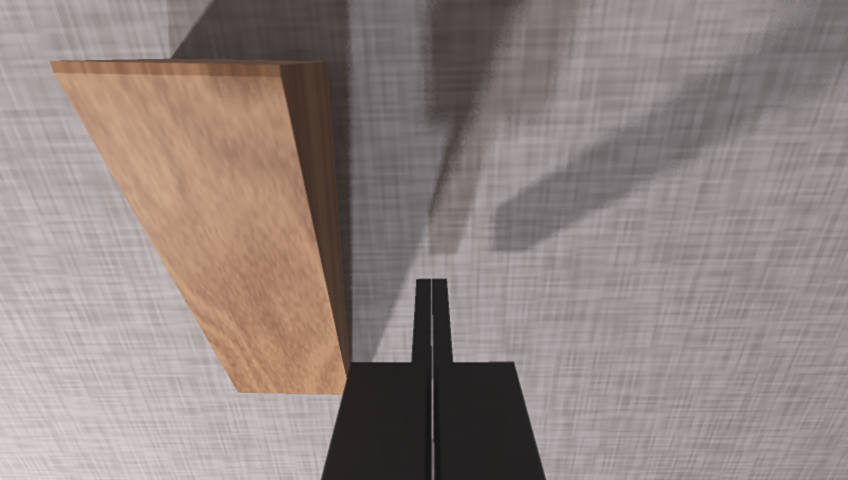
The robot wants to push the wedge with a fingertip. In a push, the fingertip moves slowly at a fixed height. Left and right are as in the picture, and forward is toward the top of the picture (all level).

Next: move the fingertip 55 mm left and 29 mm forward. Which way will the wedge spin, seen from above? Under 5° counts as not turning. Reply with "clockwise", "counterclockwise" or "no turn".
no turn
